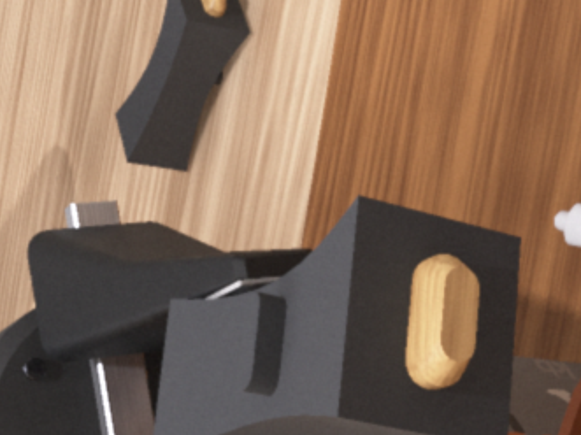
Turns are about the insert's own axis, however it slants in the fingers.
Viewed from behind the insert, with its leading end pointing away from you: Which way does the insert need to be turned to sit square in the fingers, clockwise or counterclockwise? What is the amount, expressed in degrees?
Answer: clockwise, 18°
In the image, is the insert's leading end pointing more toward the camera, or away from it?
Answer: toward
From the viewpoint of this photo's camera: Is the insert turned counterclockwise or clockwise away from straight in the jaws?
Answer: clockwise
